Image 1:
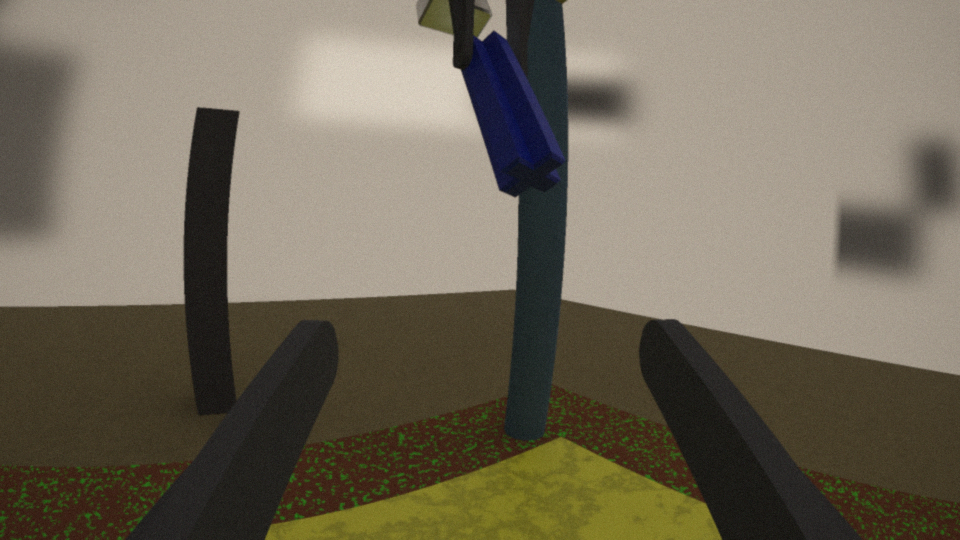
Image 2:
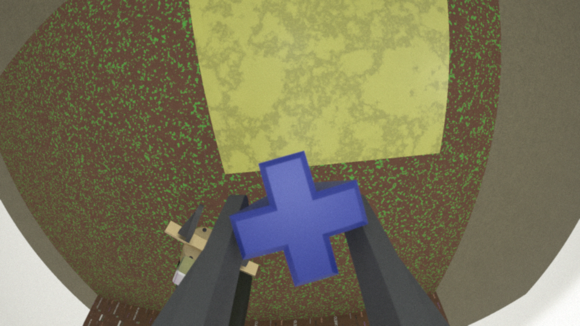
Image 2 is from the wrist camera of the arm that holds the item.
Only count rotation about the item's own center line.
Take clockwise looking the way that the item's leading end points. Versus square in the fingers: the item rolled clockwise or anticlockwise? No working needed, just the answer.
anticlockwise

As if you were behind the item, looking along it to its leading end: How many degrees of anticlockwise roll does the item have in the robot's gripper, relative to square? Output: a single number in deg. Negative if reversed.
+16

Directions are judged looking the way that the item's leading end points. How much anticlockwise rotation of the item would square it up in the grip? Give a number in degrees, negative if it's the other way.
-16

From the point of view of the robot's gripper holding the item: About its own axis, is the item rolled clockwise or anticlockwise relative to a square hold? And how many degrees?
16 degrees anticlockwise
